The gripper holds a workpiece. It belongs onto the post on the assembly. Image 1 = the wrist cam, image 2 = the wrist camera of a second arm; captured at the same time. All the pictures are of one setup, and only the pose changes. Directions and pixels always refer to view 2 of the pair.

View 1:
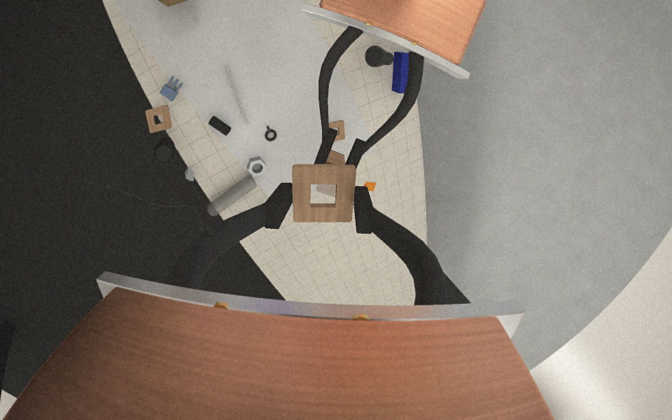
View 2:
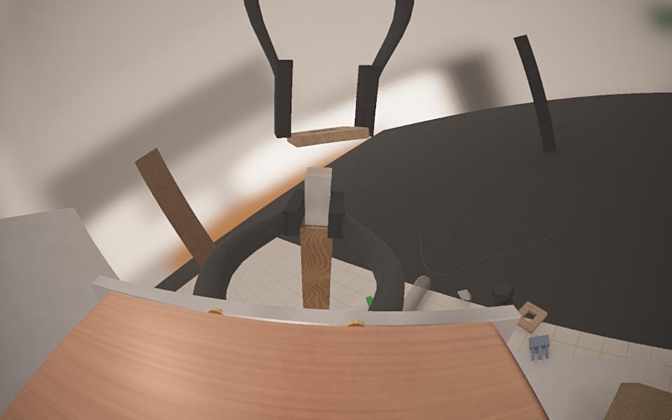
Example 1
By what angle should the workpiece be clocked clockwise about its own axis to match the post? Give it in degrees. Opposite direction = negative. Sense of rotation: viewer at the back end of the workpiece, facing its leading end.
18

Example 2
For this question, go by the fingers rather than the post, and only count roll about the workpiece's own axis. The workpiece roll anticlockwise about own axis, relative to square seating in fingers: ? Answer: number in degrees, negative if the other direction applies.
-1

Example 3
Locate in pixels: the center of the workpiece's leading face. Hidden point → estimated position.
(324, 139)

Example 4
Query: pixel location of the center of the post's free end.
(318, 171)

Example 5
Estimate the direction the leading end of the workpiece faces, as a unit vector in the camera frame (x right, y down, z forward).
[0.10, 0.92, 0.37]

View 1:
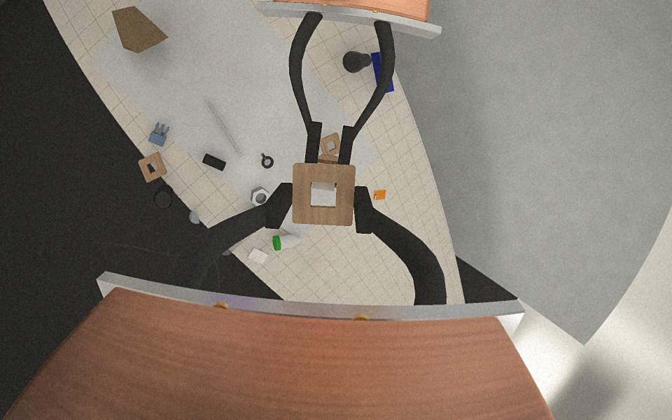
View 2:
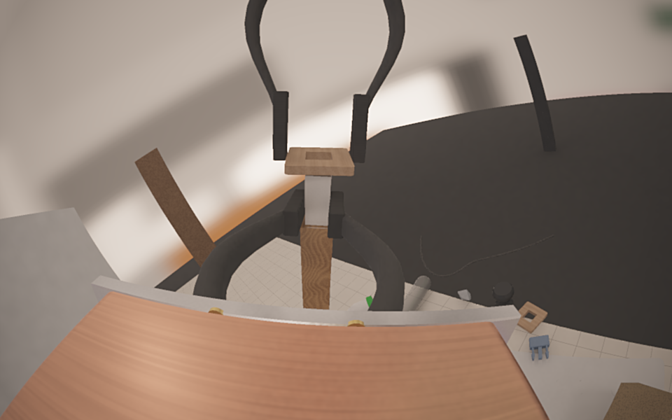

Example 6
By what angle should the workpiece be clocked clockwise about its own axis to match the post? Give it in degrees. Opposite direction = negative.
5

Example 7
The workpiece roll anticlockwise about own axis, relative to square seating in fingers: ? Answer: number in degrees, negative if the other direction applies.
0

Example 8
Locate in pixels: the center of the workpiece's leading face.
(318, 163)

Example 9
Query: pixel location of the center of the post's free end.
(318, 171)

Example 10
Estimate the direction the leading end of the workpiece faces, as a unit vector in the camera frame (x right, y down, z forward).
[-0.06, 0.87, 0.49]

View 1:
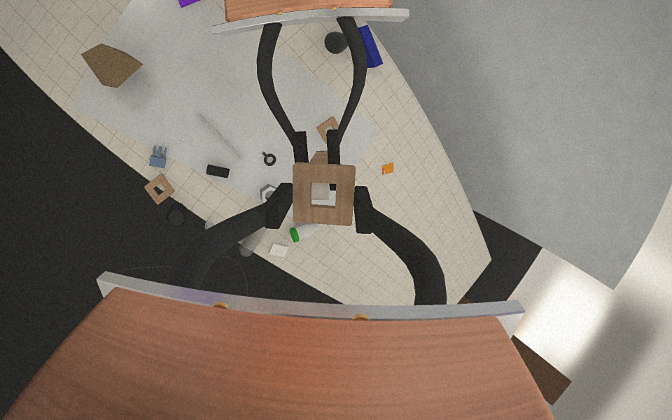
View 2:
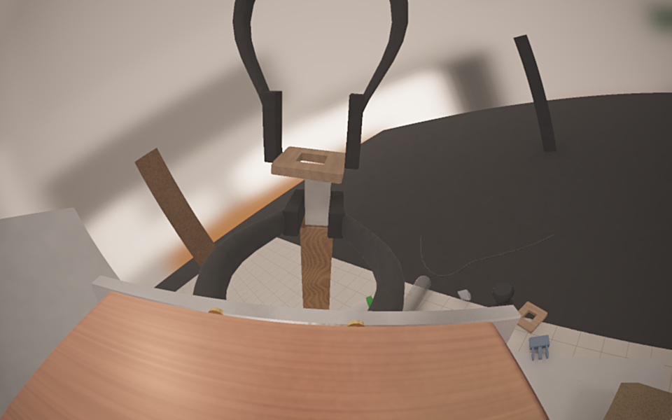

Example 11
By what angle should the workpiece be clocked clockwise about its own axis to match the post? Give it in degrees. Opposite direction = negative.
-5

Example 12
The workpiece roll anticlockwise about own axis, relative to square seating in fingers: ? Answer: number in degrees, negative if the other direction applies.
0

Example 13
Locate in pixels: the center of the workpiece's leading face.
(311, 166)

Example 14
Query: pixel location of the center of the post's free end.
(318, 171)

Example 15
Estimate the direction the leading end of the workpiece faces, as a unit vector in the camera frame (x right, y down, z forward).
[-0.11, 0.86, 0.50]

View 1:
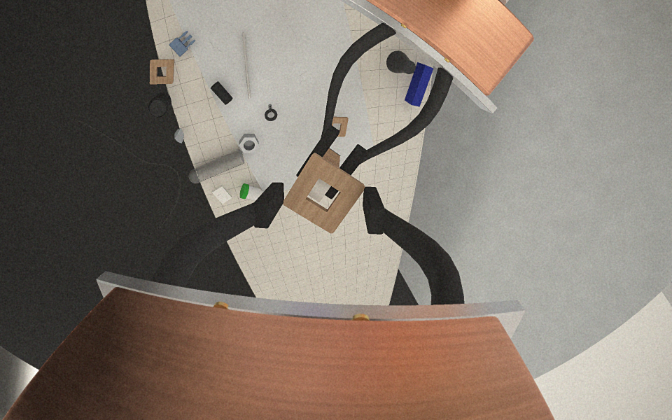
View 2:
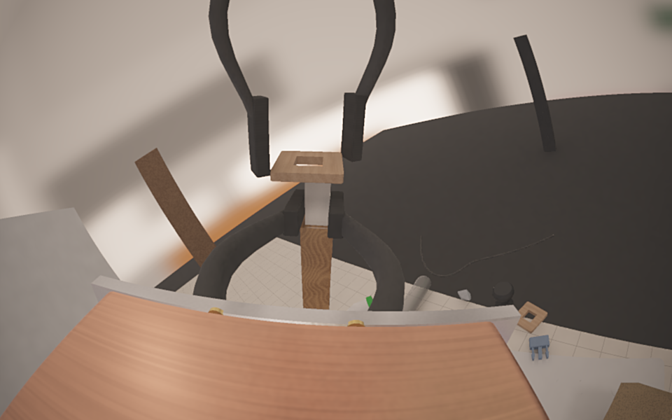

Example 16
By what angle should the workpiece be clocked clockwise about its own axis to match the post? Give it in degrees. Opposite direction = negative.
2

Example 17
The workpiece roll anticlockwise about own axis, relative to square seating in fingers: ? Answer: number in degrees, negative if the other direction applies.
-31

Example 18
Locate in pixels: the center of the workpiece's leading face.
(308, 169)

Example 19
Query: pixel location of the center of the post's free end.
(318, 171)

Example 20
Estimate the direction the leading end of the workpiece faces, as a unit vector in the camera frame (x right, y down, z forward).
[-0.05, 0.86, 0.50]

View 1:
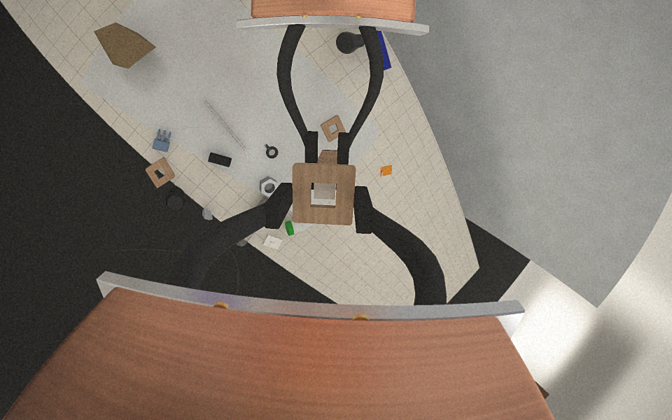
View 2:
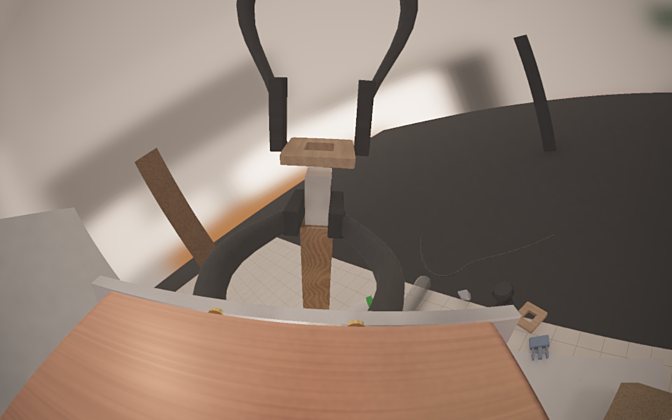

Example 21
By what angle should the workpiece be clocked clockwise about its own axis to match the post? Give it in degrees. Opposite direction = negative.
0

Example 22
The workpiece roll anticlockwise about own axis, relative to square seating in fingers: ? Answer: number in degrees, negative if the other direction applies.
0

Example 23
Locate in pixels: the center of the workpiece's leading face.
(319, 155)

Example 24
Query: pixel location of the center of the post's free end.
(318, 171)

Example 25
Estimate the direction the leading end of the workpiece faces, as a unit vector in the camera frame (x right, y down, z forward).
[-0.05, 0.86, 0.50]

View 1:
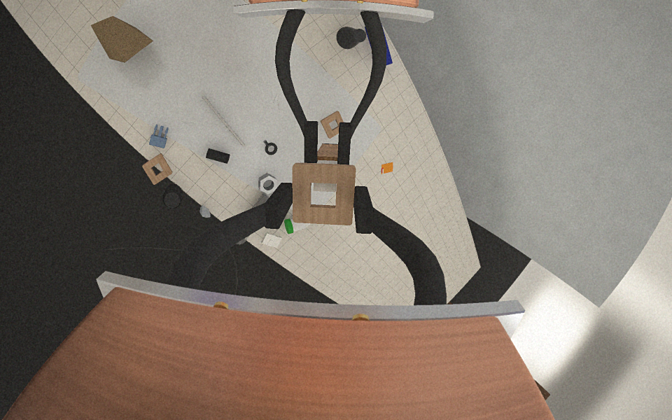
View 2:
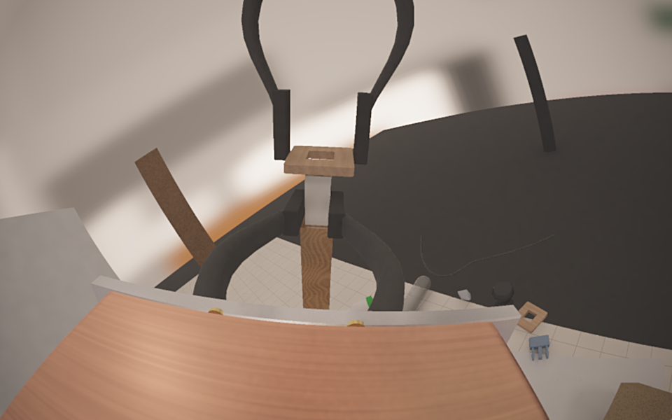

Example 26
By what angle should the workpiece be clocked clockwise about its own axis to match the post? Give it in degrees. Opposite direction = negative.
0

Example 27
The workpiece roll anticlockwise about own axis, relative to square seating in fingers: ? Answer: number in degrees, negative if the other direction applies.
0

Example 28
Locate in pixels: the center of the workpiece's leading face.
(320, 163)

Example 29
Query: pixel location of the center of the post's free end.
(318, 171)

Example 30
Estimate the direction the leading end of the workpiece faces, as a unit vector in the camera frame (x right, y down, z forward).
[-0.05, 0.86, 0.50]
